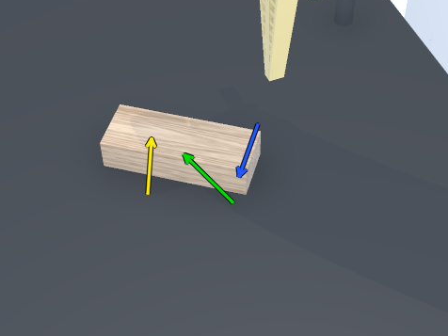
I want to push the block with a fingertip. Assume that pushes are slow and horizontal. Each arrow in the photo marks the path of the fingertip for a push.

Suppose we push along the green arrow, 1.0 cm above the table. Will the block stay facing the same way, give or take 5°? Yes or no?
No
